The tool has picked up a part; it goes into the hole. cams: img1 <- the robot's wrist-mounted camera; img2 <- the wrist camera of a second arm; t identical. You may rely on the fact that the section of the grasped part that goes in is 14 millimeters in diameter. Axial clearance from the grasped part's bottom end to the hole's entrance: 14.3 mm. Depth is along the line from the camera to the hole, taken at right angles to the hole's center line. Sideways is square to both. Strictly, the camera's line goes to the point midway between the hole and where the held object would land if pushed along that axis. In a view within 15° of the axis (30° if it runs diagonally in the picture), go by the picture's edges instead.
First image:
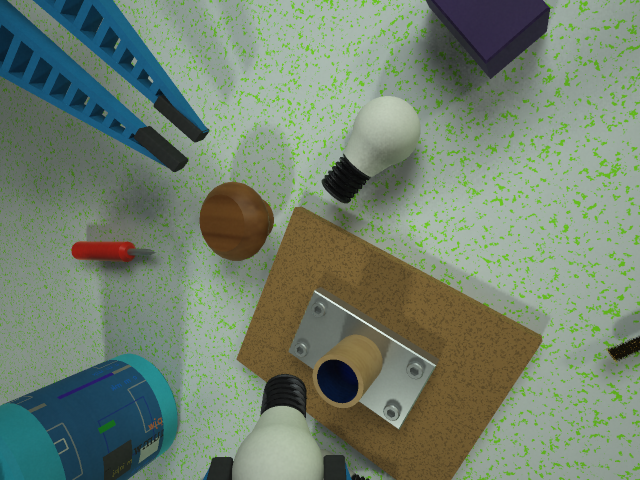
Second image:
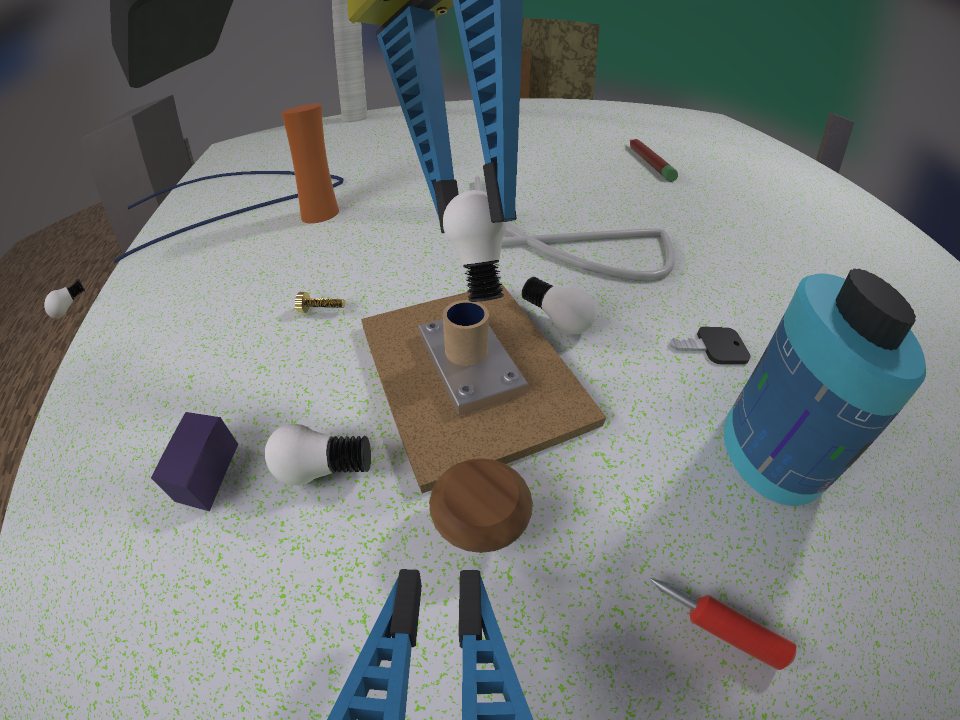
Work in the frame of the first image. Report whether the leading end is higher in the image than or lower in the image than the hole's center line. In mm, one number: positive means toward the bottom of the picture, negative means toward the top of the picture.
-9.6
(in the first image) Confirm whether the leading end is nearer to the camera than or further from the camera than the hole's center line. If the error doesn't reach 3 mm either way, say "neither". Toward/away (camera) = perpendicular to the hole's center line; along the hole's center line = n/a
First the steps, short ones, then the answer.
The first image: leading end at (285, 389), hole at (337, 381)
The second image: leading end at (486, 298), hole at (465, 313)
Let g be the gap along the axis, d the offset away from the first image's camera, and s the offset downward in the first image
s ≈ -9.6 mm
In the first image it looks 13.8 mm out along the axis: 0.58 g + 0.82 d + 0.05 s = 13.8
In the second image it looks 5.5 mm out along the axis: 0.78 g + 0.03 d + 0.62 s = 5.5
Solving: g = 14.4 mm, d = 7.2 mm
Answer: further
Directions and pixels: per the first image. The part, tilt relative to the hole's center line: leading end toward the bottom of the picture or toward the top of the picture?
up
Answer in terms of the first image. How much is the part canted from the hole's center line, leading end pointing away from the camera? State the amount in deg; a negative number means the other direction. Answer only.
7
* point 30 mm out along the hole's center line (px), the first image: (293, 427)
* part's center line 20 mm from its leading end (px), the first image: (281, 441)
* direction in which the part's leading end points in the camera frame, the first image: [-0.02, -0.38, 0.92]
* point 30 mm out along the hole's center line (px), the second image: (464, 250)
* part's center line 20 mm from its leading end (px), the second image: (478, 245)
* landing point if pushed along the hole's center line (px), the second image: (485, 327)
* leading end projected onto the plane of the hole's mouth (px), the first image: (306, 371)
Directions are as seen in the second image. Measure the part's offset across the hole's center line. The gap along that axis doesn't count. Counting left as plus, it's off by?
-8.1 mm
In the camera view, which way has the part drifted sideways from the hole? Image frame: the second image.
To the right
